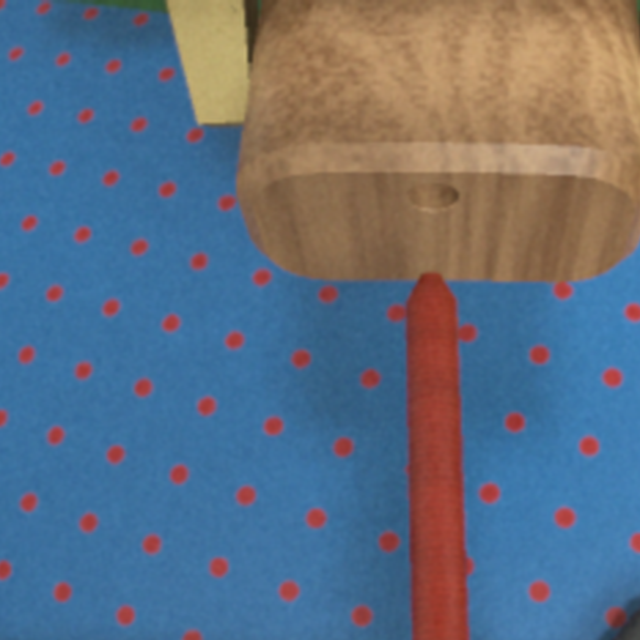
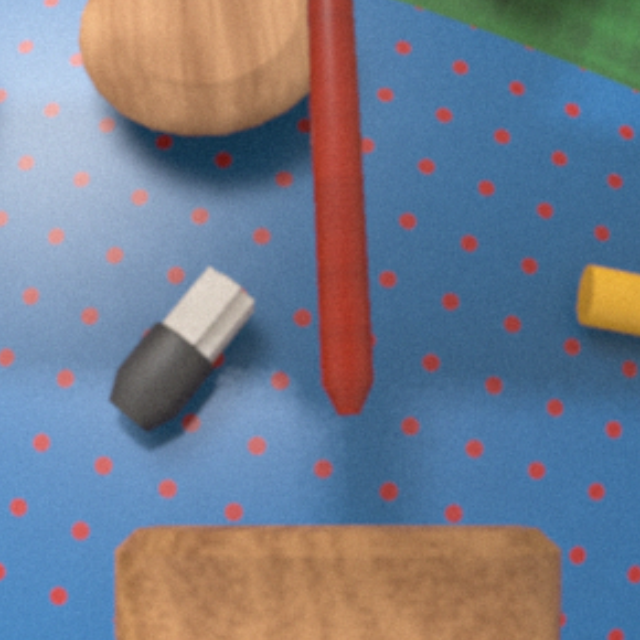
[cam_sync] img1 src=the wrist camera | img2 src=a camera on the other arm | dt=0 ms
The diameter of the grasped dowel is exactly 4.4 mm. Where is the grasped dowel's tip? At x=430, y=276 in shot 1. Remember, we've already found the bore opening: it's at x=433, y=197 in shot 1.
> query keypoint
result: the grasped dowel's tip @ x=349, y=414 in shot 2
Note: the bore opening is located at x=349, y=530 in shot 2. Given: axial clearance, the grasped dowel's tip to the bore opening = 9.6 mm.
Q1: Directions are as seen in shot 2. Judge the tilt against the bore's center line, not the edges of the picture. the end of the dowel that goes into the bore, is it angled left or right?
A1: right
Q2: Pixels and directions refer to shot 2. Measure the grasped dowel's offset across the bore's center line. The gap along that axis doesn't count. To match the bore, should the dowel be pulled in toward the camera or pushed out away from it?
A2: Pushed out
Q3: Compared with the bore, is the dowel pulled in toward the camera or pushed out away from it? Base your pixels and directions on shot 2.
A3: Pulled in
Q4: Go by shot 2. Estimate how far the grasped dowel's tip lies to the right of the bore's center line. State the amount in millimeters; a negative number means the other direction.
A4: 0.0
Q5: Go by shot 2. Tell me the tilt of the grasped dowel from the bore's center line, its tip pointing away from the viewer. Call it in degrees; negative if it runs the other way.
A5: 1.3
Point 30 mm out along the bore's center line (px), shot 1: x=425, y=510
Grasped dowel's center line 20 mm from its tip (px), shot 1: x=436, y=496
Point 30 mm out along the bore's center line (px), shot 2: x=348, y=188
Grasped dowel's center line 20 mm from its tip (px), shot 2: x=338, y=183
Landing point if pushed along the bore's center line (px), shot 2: x=349, y=531
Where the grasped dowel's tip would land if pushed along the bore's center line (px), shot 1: x=433, y=185
